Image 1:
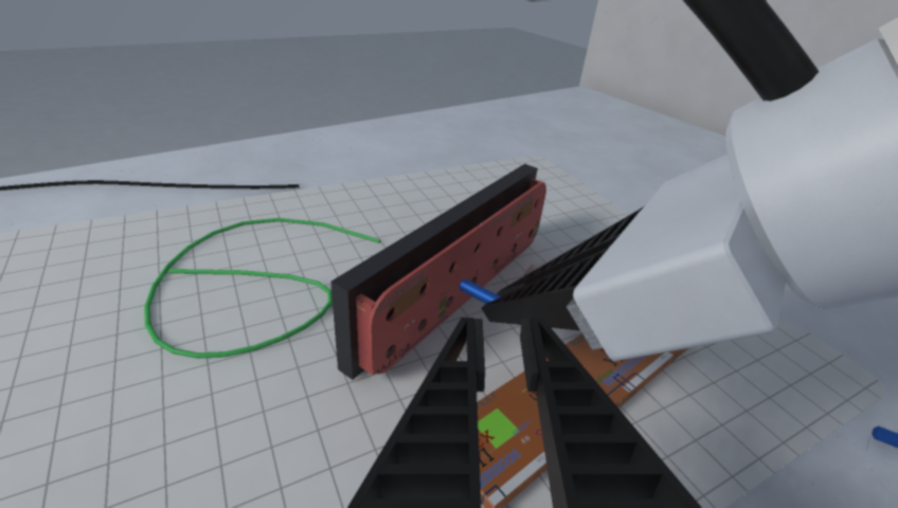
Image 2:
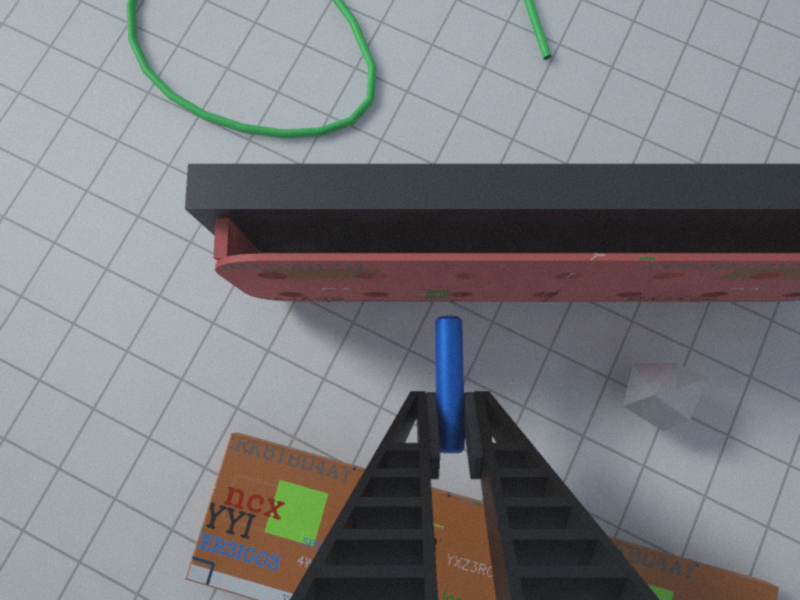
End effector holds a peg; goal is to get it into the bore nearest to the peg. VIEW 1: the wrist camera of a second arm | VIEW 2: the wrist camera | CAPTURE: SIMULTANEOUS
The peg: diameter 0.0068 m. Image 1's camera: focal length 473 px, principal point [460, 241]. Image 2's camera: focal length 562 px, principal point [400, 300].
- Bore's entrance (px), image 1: [453, 267]
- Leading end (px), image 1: [461, 284]
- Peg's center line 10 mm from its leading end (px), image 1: [477, 292]
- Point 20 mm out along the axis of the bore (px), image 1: [484, 283]
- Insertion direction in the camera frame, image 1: [-0.81, -0.38, 0.44]
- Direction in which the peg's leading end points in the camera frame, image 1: [-0.81, -0.38, 0.44]
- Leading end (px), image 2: [448, 317]
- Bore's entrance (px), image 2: [470, 275]
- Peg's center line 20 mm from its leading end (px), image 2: [449, 399]
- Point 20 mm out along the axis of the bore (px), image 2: [472, 358]
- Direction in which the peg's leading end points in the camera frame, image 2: [0.00, -0.98, 0.18]
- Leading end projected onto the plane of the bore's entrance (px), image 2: [447, 278]
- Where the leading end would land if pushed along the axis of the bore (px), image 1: [446, 276]
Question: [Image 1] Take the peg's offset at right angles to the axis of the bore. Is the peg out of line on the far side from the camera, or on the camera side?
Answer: On the camera side, 2 mm.
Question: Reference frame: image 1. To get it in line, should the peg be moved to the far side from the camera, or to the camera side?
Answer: To the far side from the camera, 2 mm.
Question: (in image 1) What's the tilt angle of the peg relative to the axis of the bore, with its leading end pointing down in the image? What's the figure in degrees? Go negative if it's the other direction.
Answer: 0
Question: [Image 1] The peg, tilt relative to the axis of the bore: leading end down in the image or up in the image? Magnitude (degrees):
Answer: 0°
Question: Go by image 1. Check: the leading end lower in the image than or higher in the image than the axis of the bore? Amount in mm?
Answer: 6 mm lower
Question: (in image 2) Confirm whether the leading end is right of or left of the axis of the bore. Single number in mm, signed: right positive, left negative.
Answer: -6
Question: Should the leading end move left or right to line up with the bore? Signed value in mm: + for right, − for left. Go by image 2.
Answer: 6
